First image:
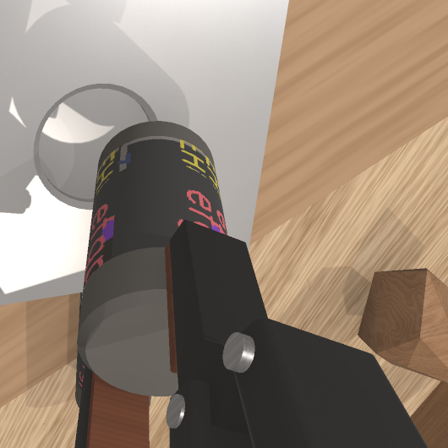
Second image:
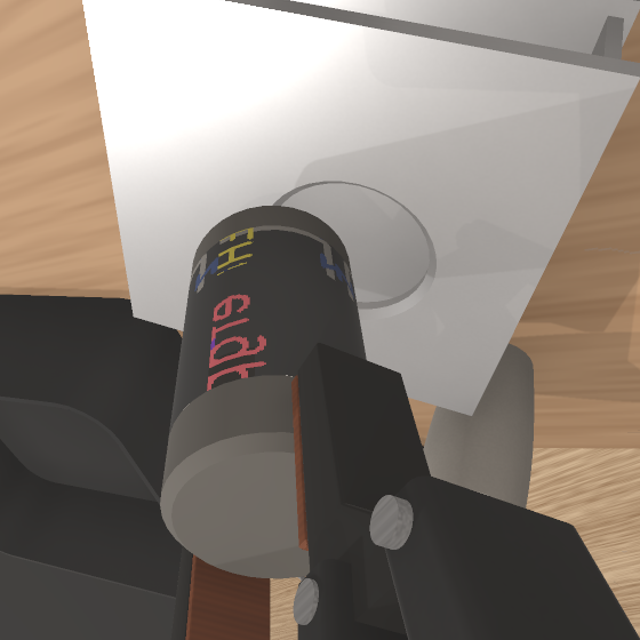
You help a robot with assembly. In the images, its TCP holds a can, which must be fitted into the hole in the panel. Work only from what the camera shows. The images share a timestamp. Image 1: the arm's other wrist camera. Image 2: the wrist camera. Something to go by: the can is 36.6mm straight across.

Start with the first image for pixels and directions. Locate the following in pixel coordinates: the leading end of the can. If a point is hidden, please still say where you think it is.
(155, 169)
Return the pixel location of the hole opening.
(99, 150)
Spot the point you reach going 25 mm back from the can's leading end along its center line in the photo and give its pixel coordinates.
(157, 219)
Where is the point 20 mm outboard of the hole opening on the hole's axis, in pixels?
(116, 173)
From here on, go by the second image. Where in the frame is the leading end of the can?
(270, 271)
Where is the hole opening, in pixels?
(345, 256)
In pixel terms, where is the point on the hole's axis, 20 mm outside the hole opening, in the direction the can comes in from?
(322, 313)
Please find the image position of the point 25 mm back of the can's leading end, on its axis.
(271, 339)
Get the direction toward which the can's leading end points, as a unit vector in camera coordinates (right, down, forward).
[0.03, -0.65, 0.76]
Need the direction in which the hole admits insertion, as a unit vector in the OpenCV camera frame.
[0.35, -0.74, 0.58]
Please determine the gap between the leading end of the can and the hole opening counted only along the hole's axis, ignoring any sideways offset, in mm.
14.0
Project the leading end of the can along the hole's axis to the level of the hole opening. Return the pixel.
(288, 233)
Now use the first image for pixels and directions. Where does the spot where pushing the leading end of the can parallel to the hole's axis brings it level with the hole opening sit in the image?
(141, 154)
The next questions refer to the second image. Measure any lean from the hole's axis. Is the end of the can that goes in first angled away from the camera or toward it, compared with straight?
away
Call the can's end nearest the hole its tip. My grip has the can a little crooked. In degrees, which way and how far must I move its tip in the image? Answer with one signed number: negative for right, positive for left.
-15°
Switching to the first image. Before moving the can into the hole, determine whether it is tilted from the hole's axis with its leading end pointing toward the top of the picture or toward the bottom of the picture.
up
